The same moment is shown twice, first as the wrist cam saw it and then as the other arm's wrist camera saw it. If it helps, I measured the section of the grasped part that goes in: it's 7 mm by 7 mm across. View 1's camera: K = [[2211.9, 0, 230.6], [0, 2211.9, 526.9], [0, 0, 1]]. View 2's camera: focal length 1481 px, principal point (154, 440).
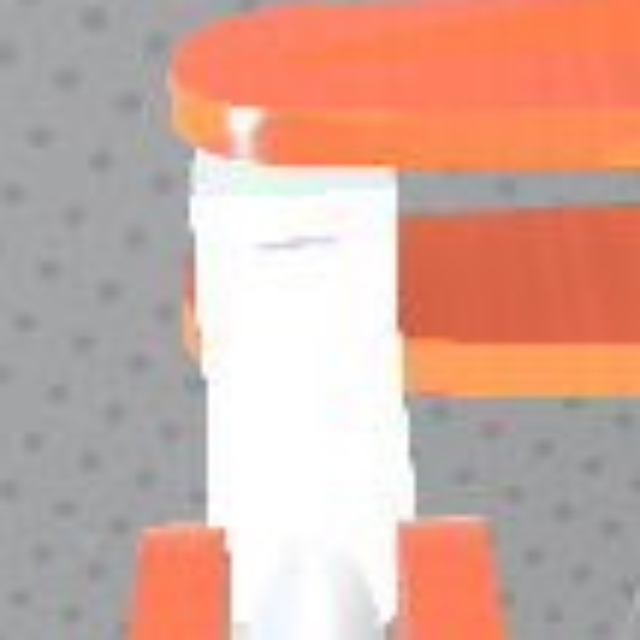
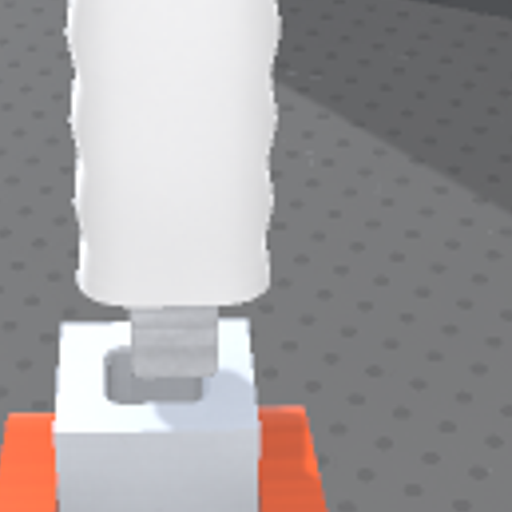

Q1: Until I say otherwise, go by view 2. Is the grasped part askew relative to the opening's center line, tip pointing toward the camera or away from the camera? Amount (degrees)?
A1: 0 degrees
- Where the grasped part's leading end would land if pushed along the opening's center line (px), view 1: (302, 269)
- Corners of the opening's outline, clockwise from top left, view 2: (108, 348), (201, 346), (205, 400), (106, 402)
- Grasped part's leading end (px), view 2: (173, 355)
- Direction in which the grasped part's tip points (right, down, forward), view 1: [0.01, -0.55, 0.83]
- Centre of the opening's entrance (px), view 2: (155, 373)
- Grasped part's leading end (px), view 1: (303, 281)
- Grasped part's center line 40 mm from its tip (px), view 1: (312, 564)
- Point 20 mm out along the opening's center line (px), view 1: (302, 413)
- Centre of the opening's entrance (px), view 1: (297, 286)
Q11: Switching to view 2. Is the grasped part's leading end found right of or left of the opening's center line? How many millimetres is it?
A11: Right, 1.5 mm
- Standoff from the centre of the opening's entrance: 2.1 mm
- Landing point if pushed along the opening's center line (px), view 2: (174, 376)
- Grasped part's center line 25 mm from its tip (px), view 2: (172, 64)
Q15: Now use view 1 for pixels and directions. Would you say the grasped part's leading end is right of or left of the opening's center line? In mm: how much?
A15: Right, 0.5 mm
